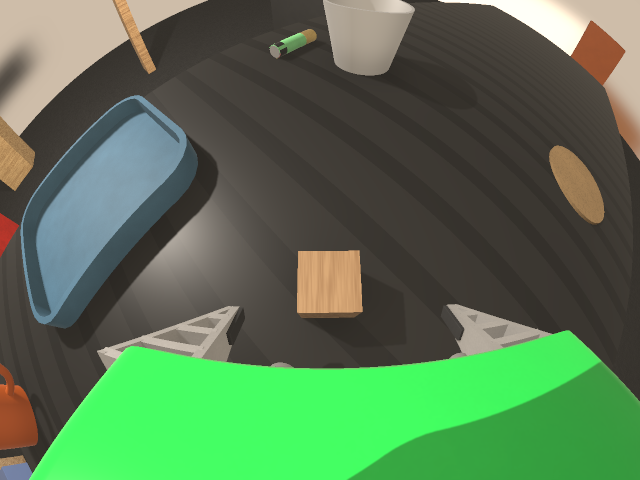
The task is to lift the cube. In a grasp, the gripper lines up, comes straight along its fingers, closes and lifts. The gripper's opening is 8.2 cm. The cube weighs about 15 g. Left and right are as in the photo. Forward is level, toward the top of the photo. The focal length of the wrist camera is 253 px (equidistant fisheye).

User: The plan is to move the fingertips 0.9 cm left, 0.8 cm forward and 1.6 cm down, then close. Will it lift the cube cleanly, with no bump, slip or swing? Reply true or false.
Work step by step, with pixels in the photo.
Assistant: Open fingertips: (238, 297) and (409, 298)
Their height above the table: 2.5 cm
Way in: clear.
The fingers overlap it by 0.7 cm from their tips.
Width at the pads: 2.8 cm
Once gripped, the pads press on it head-on.
Weight: about 15 g
Center of mass: (328, 287)
The pads can hold that.
Answer: true

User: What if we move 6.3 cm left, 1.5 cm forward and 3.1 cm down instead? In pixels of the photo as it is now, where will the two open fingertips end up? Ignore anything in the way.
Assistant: (164, 285) and (297, 293)

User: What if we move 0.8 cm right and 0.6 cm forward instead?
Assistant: (263, 299) and (455, 295)

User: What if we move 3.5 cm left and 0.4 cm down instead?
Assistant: (177, 307) and (359, 316)

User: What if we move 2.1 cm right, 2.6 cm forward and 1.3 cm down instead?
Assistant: (299, 261) and (459, 260)
